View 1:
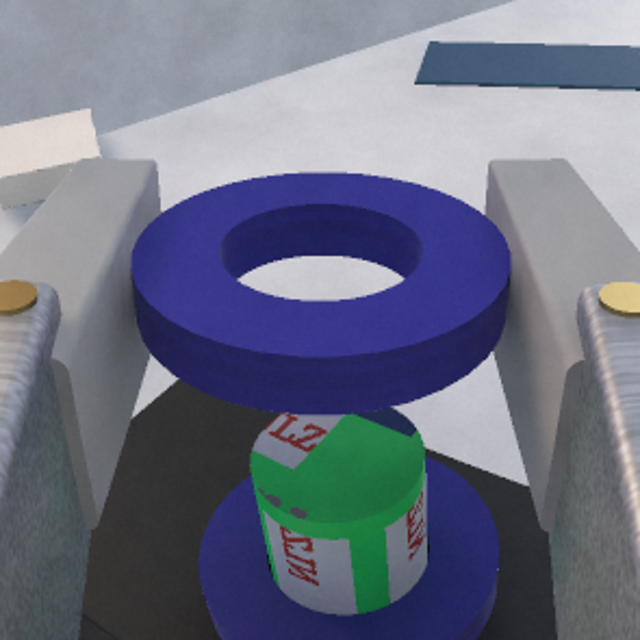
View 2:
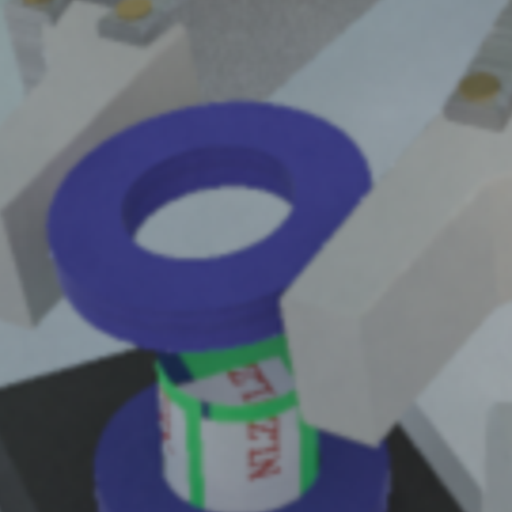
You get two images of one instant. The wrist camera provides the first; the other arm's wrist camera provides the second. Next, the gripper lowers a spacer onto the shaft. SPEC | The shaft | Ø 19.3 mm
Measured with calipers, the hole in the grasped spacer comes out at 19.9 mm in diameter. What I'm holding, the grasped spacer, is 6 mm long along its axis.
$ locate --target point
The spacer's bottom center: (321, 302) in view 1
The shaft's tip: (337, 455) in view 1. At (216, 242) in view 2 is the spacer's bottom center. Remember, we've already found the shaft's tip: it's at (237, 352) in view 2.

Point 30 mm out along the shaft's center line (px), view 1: (312, 230)

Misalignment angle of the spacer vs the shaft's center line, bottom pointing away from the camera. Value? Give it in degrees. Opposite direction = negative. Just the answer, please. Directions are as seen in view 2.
3

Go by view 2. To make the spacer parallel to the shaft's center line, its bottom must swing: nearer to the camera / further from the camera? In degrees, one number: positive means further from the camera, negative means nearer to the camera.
-3

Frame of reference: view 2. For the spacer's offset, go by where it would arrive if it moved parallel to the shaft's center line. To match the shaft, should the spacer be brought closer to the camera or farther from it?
Farther

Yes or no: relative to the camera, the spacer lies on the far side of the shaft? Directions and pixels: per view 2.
No
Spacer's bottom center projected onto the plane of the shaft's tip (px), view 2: (222, 369)
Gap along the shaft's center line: 19 mm
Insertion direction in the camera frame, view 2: [0.05, 0.79, 0.61]
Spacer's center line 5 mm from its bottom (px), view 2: (209, 209)
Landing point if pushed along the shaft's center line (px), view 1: (335, 432)

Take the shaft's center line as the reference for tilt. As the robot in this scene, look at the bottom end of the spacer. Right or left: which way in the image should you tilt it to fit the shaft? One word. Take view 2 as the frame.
left

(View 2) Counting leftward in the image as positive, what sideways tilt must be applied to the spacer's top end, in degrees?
-7°
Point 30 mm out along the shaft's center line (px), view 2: (229, 146)

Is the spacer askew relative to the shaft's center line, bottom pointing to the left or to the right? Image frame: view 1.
Left
